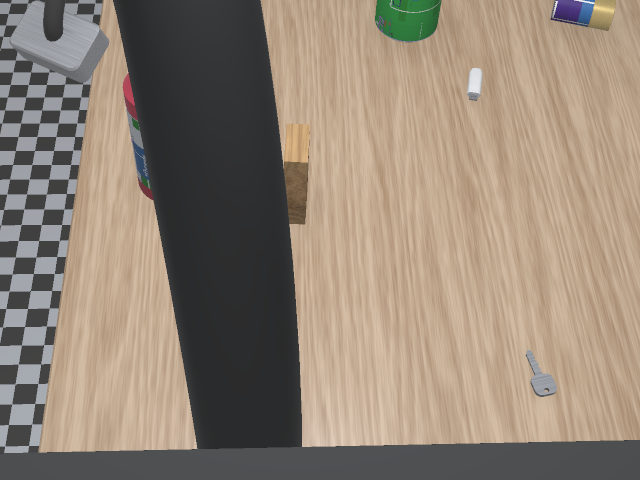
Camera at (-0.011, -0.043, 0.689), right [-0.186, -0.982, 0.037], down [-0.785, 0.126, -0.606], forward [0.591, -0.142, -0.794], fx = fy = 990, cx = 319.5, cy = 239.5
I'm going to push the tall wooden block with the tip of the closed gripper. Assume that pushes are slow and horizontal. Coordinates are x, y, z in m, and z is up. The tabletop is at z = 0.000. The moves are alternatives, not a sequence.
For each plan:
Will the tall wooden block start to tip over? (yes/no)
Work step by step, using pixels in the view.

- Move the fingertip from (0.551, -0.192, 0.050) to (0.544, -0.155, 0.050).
Center of mass: (296, 175)
Path: (340, 157) to (300, 167)
The push is 0.050 m up, and the edge of the base is 0.011 m past the center of mass.
Tipping takes table friction over about 0.2, and most tables have more.
Answer: yes

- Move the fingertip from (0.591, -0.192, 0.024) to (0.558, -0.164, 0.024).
Center of mass: (296, 175)
Path: (331, 143) to (307, 174)
The push is 0.024 m up, and the edge of the base is 0.023 m past the center of mass.
Tipping takes table friction over about 1.0, and most tables have less.
Answer: no
